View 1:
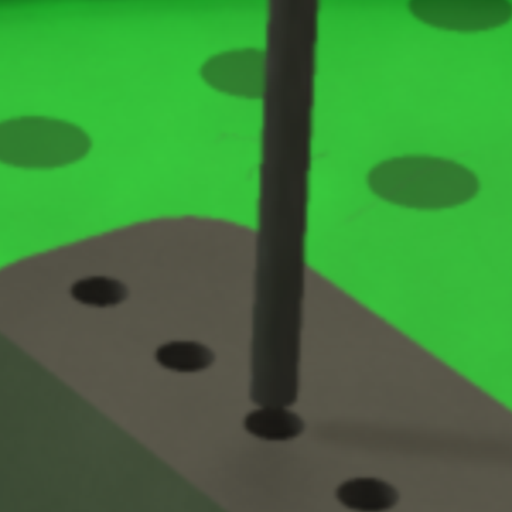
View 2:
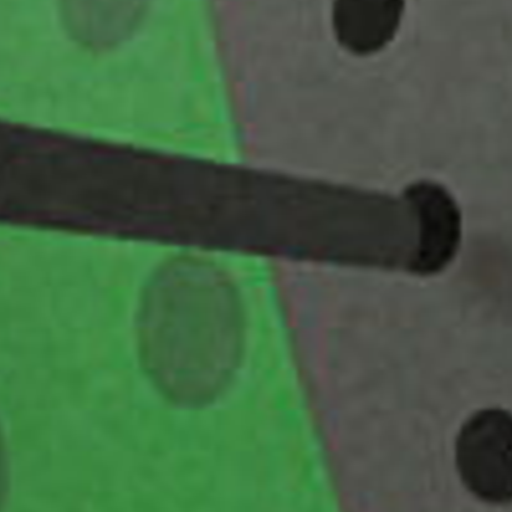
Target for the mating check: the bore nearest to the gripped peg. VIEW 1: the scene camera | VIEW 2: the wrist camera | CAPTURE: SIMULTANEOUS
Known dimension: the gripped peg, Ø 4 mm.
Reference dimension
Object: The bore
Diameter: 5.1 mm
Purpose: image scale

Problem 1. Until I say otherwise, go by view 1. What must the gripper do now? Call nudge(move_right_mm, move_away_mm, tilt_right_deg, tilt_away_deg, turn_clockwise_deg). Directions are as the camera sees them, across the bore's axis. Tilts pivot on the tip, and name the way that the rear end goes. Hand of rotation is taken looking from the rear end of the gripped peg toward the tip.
nudge(0.2, 0.5, 0, 0, 0)
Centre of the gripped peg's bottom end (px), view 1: (273, 398)
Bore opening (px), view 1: (274, 423)
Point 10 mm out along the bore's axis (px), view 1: (279, 319)
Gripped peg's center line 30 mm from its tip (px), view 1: (289, 76)
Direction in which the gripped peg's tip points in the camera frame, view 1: [-0.01, 0.89, 0.46]
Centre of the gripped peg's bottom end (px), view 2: (392, 232)
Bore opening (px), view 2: (423, 228)
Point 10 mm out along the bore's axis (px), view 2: (325, 213)
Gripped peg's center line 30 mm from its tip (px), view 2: (31, 177)
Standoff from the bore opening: 2.8 mm
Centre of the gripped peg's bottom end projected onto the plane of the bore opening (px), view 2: (418, 236)
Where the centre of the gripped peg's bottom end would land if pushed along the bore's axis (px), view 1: (271, 426)
